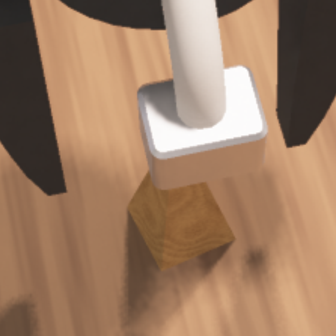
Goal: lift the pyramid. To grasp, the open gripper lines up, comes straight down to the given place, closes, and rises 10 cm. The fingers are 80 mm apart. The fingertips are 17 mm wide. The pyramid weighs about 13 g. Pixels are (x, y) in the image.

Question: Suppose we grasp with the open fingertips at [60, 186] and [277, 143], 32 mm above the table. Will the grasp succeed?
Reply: Yes.
